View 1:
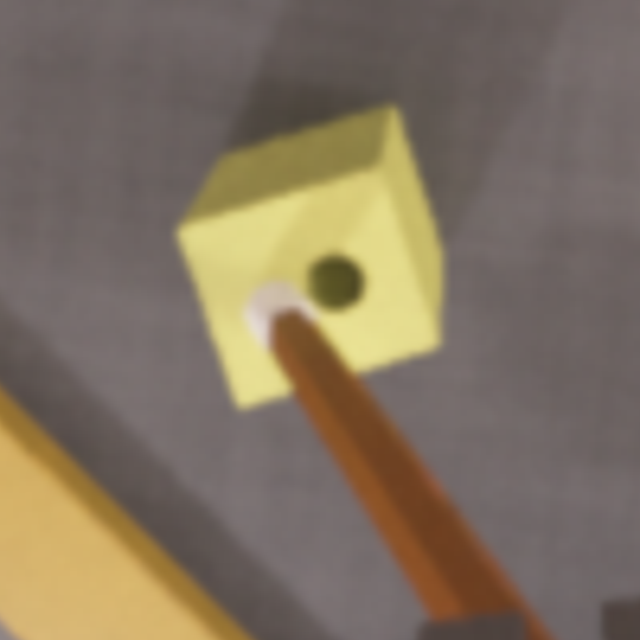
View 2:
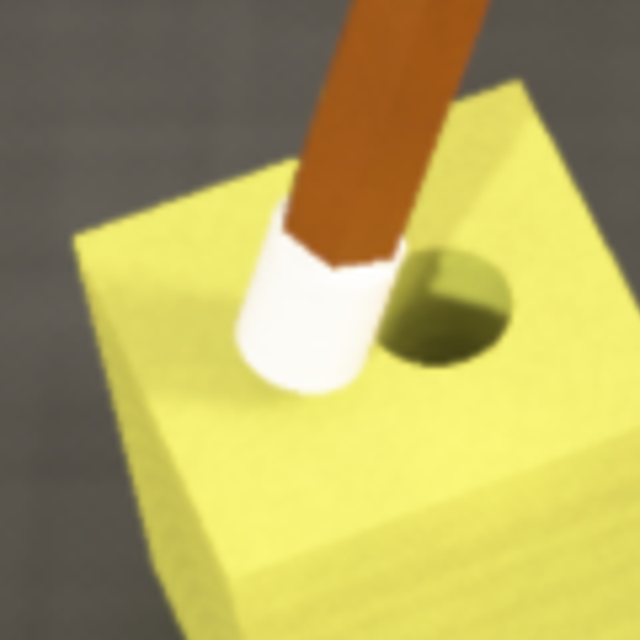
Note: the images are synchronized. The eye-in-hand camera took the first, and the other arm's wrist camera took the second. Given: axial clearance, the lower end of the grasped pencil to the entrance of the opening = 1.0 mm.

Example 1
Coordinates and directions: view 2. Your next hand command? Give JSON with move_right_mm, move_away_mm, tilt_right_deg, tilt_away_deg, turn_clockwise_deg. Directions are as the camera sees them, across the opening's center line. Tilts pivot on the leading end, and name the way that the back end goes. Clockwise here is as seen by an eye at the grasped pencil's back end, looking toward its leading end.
{"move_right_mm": 8.3, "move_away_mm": 2.2, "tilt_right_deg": -19, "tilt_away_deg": -1, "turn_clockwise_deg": 0}
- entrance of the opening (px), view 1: [335, 283]
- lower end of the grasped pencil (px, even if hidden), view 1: [273, 306]
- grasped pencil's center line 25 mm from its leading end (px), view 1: [315, 369]
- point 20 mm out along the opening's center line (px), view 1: [321, 340]
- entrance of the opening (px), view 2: [439, 307]
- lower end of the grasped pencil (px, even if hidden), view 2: [298, 350]
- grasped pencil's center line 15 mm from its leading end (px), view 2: [356, 182]
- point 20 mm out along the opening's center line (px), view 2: [408, 92]
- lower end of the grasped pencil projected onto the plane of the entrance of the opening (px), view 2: [299, 360]
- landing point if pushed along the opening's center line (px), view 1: [274, 303]
